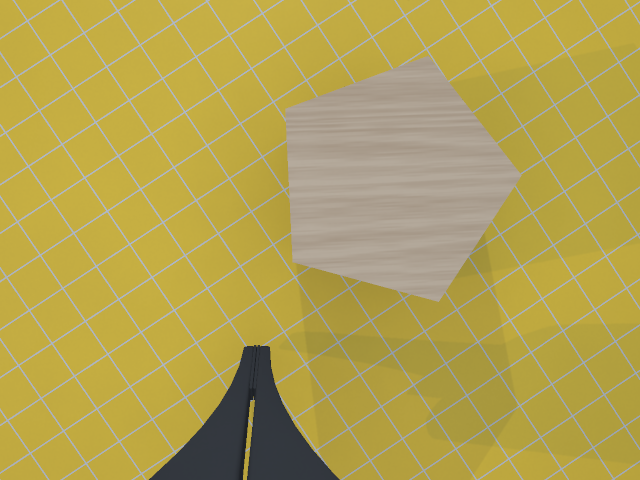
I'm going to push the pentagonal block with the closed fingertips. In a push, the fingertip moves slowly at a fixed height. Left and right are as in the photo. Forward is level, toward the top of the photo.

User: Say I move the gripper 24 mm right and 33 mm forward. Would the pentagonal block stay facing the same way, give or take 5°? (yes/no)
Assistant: yes
